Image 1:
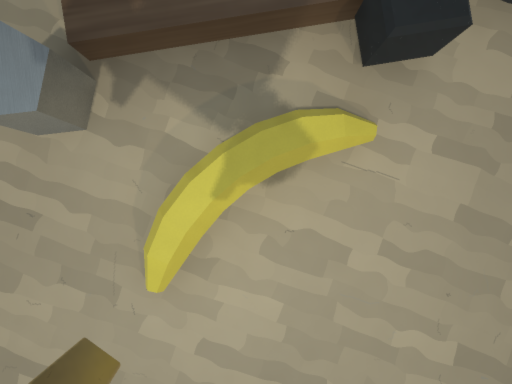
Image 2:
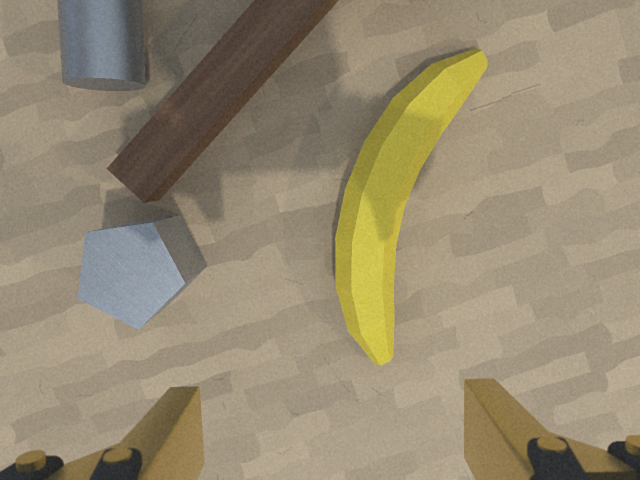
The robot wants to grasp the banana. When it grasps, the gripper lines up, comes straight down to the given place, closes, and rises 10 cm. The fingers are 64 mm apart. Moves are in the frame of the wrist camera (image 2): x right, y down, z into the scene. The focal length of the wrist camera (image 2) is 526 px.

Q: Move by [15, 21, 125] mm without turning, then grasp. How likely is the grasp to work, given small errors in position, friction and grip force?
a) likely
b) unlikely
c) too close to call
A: b

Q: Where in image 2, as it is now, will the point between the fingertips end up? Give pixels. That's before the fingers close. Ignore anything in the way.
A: [358, 376]

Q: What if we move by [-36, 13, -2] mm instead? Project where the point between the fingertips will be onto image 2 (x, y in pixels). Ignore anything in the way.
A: [185, 478]

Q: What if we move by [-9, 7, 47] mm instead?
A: [302, 395]
